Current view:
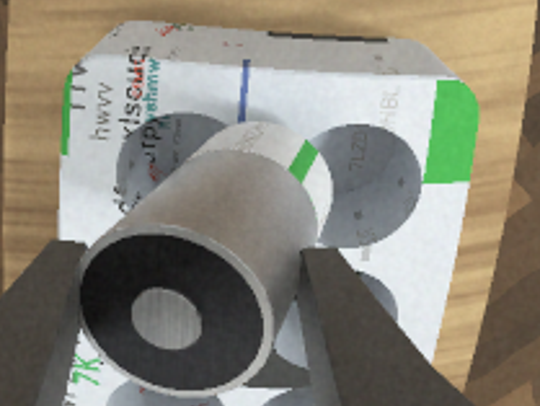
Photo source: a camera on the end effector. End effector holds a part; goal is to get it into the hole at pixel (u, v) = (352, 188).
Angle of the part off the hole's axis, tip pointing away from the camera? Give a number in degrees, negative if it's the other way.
5
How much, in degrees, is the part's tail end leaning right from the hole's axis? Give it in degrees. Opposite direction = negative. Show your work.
Tip at (260, 188)
50 mm back along its center line: (190, 286)
If it were straight, that would be at (259, 303)
The difference has a component of 65.8 px left
At about 6.06 px/mm, that's 65.8 / 6.06 = 10.9 mm
Its tail end leans asin(10.9 / 50) = 13° that way, so its tip points right
Answer: -13
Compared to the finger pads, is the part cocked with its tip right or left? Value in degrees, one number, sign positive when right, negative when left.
18
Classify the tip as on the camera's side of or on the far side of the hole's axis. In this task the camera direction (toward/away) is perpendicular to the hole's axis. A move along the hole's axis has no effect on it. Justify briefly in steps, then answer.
Tip at (260, 188), hole at (352, 188)
Gap along the axis ≈ 6.8 mm
Pushed straight in, it lands at (260, 177)
Its miss has a component of 26.2 px towards the camera
Scale that way ≈ 3.71 px/mm
Offset = 26.2 / 3.71 = 7.1 mm
Answer: Camera's side
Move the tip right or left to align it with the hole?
Right
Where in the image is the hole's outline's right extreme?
(421, 174)
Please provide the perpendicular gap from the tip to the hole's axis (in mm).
22.2 mm
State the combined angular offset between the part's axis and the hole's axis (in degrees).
13°
